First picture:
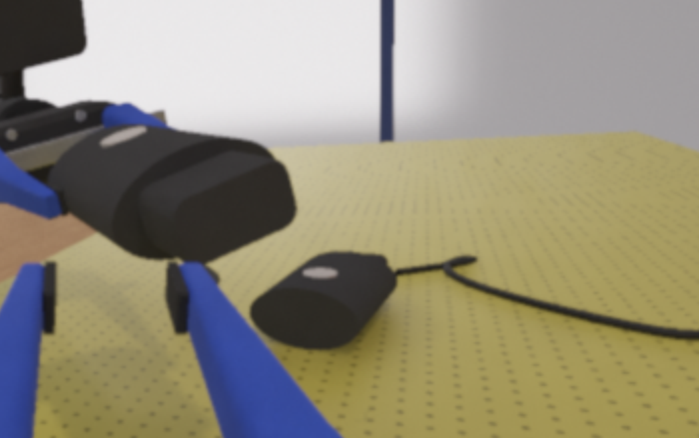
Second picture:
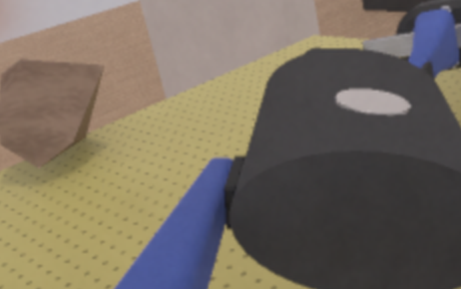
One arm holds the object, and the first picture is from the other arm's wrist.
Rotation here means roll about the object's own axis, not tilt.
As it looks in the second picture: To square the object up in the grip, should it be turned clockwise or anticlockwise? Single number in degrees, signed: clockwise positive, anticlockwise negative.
-6.0
